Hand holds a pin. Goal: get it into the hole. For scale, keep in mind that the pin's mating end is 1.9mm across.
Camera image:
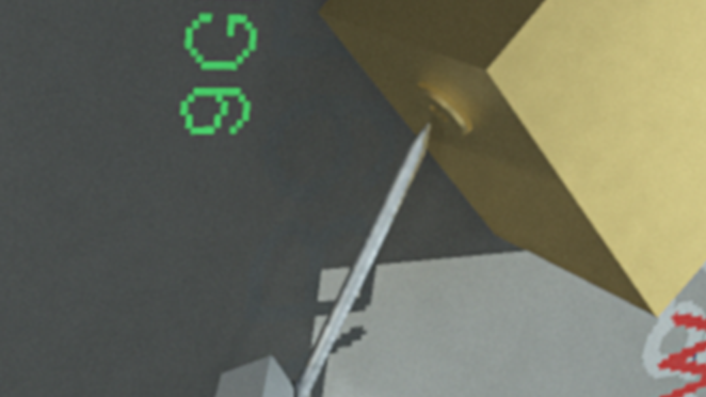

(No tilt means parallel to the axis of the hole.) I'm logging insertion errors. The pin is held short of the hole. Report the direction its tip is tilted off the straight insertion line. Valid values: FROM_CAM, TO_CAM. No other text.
TO_CAM

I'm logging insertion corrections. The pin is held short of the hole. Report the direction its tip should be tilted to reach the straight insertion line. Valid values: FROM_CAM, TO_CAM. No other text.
FROM_CAM

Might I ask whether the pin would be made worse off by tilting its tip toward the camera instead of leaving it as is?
Yes

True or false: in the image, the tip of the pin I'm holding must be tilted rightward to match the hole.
True
